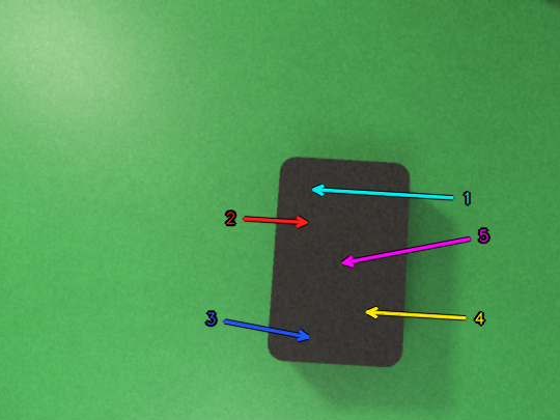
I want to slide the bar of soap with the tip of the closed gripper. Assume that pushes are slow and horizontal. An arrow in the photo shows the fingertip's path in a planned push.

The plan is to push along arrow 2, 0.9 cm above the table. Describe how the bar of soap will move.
It slides, and turns clockwise by about 10° (seen from above).

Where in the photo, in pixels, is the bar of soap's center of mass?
(339, 262)

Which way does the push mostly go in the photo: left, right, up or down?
right
